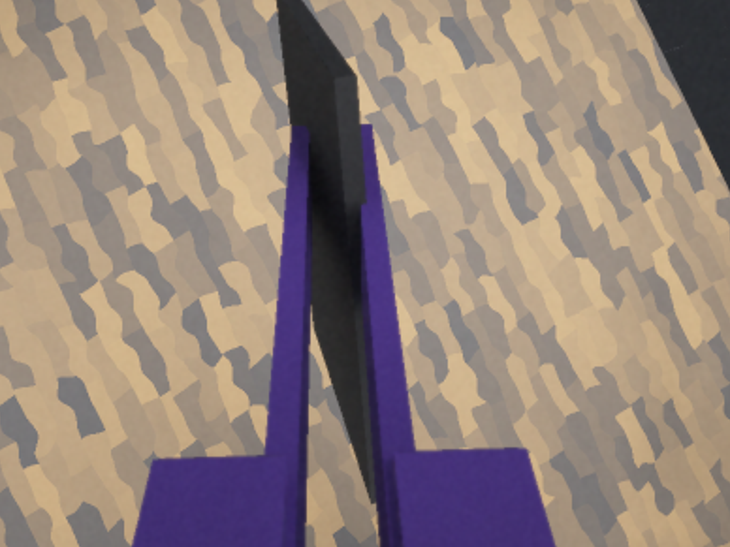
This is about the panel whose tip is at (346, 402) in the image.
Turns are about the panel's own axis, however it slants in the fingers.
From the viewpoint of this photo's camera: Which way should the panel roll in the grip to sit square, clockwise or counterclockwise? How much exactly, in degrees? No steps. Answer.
Clockwise, 14°

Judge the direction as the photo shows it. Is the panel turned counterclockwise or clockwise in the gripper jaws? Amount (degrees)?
Counterclockwise, 14°
